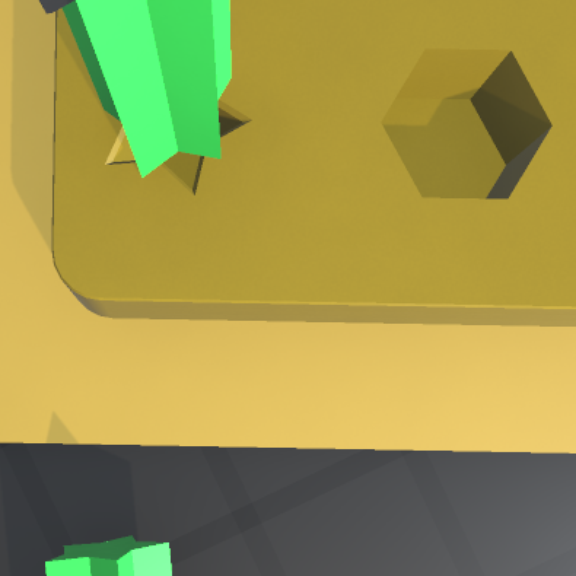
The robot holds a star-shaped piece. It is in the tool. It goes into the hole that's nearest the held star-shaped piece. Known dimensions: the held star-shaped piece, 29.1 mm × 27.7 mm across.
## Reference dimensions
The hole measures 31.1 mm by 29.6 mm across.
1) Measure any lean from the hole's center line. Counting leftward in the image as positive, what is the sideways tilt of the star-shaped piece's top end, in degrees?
5°
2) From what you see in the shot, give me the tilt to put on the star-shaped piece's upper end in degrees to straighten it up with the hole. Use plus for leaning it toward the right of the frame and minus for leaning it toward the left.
5°
